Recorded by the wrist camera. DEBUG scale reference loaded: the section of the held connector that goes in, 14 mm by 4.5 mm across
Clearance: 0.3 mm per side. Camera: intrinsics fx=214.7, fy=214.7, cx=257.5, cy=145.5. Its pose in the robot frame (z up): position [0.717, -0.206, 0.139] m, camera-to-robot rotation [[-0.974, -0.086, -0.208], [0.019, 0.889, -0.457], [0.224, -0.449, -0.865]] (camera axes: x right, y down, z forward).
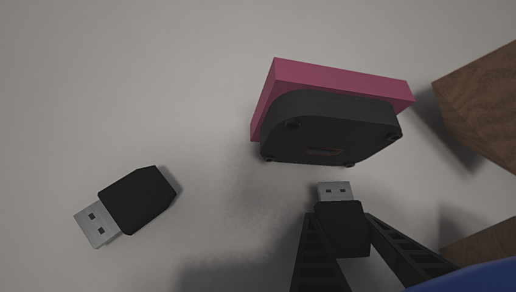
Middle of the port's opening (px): (322,151)
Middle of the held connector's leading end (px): (332,183)
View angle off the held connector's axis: 71°
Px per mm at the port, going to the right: 2.4
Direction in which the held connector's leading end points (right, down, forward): [-0.03, -0.86, 0.52]
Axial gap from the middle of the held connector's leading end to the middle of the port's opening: 11.7 mm
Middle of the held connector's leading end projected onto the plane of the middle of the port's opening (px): (327,159)
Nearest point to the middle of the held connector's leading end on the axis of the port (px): (326,176)
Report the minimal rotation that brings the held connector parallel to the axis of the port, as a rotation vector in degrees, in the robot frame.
[-4, 0, 0]
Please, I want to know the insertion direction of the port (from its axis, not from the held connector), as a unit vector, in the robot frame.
[0.00, -1.00, 0.00]
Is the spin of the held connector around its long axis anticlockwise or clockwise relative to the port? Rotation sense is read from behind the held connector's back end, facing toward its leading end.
Anticlockwise
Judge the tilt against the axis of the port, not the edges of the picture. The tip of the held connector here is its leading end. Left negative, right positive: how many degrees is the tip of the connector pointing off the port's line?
-2°
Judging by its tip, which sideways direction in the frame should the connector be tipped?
Right
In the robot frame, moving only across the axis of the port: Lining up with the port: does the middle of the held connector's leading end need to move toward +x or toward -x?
+x
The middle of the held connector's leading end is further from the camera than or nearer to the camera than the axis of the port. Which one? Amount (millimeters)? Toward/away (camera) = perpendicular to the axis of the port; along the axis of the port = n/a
10.3 mm further
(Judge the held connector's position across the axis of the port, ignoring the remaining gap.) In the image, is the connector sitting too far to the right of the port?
Yes
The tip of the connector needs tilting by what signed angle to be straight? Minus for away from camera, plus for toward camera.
+3°
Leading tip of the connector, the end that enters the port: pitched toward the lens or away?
Away
